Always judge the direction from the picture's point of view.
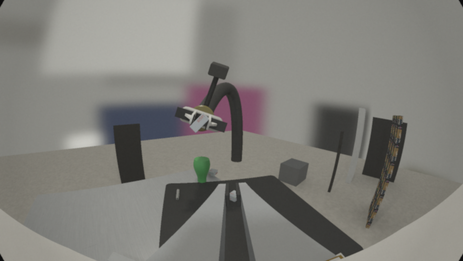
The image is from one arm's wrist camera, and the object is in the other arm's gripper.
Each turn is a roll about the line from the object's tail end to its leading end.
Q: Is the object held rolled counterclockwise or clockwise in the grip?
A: clockwise
